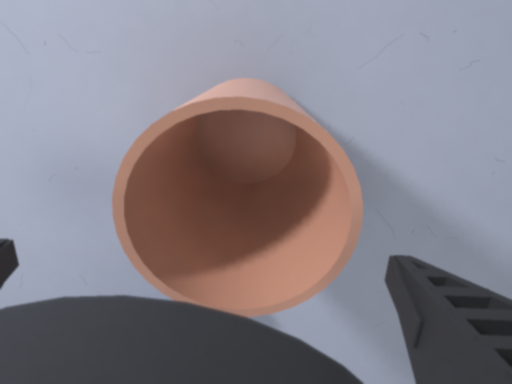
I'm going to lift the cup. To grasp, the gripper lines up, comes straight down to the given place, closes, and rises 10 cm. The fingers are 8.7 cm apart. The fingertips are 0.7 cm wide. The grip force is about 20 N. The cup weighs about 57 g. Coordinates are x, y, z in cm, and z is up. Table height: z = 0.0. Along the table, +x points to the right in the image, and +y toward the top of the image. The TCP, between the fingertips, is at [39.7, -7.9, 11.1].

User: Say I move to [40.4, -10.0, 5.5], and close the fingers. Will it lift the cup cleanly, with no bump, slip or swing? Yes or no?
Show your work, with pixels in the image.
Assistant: Open fingertips: [124, 216] and [359, 226]
Their height above the table: 5.5 cm
Way in: clear.
The fingers overlap it by 2.5 cm from their tips.
Width at the pads: 7.1 cm
Once gripped, the pads press on it head-on.
Weight: about 57 g
Center of mass: [243, 166], 1.5 cm horizontally from the middle of where it's gripped
The pads can hold that.
Answer: Yes

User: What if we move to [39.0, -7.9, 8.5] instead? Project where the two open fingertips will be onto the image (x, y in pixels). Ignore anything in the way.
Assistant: [37, 201] and [339, 214]

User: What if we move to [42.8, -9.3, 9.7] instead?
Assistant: [165, 269] and [478, 282]
